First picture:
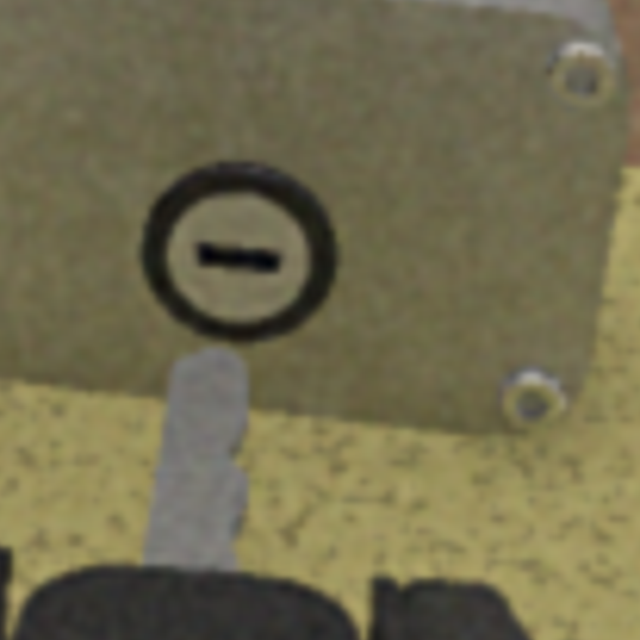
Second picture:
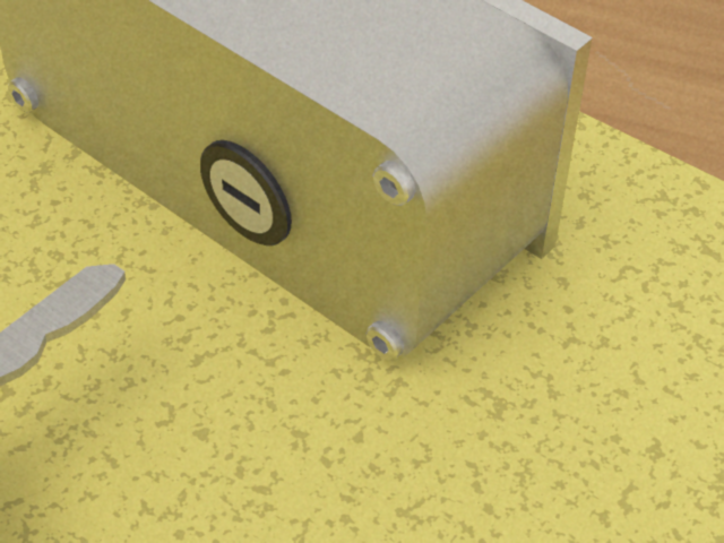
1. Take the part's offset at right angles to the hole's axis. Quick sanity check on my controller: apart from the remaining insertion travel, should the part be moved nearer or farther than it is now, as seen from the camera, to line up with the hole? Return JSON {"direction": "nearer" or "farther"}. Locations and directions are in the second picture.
{"direction": "farther"}

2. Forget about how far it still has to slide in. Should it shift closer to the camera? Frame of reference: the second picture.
No

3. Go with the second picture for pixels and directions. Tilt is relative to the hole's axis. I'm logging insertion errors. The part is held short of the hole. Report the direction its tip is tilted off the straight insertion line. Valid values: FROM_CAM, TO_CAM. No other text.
FROM_CAM

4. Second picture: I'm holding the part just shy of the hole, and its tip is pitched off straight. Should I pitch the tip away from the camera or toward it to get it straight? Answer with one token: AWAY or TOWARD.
TOWARD

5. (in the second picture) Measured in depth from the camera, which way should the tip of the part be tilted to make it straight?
Toward the camera

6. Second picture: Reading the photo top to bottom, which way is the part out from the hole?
Toward the top
